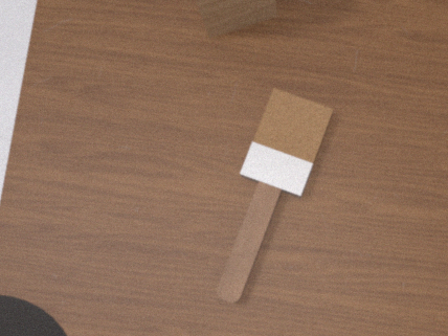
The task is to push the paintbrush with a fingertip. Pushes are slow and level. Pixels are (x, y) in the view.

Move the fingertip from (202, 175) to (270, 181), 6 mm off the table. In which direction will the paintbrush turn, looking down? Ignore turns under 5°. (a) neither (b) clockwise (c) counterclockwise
a
